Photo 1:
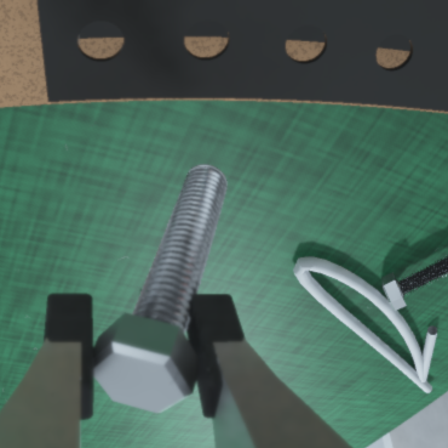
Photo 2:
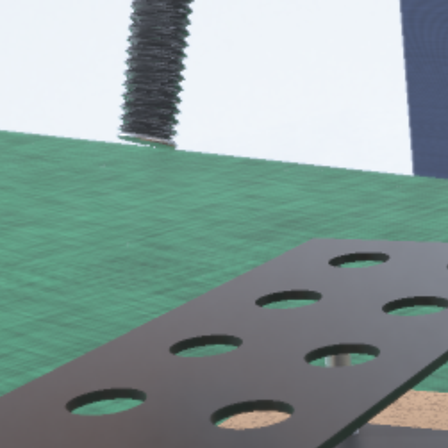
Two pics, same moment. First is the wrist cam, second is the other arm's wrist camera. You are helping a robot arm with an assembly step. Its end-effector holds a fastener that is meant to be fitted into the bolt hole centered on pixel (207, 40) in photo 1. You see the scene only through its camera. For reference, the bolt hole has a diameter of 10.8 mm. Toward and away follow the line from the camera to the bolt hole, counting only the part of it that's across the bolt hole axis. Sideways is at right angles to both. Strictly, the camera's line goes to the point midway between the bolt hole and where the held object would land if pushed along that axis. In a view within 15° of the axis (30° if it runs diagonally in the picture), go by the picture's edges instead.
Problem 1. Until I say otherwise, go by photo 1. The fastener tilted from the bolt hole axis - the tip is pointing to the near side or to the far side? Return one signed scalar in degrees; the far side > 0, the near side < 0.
+12

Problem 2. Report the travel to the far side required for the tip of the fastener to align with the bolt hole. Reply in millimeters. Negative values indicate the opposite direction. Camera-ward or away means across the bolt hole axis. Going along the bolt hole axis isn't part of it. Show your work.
Photo 1: tip at [207, 181], bolt hole at [207, 40]
Photo 2: tip at [146, 143], bolt hole at [288, 299]
Let g be the gap along the axis, d the offset away from photo 1's camera, and s the offset to the right in photo 1
s ≈ -9.7 mm
In photo 1 it looks 30.0 mm out along the axis: 0.48 g + 0.88 d + 0.06 s = 30.0
In photo 2 it looks 26.4 mm out along the axis: 0.97 g + 0.05 d - 0.25 s = 26.4
Solving: g = 23.6 mm, d = 21.9 mm
So: -21.9

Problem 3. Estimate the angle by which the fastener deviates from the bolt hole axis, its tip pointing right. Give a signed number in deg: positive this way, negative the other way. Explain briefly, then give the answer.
Tip at [207, 181]
50 mm back along its center line: [150, 346]
If it were straight, that would be at [245, 373]
The difference has a component of 83.2 px left
At about 5.8 px/mm, that's 83.2 / 5.8 = 14.3 mm
Its rear end leans asin(14.3 / 50) = 17° that way, so its tip points right
So: +17

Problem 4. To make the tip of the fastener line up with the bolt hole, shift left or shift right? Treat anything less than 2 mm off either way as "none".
Right

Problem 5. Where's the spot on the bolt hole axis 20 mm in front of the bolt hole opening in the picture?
[223, 83]

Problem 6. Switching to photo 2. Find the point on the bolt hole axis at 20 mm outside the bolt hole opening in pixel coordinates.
[273, 170]

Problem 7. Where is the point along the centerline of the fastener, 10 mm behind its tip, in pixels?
[154, 77]

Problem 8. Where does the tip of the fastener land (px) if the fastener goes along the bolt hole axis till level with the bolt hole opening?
[169, 289]

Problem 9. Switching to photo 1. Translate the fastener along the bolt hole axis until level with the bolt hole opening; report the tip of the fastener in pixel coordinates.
[192, 122]
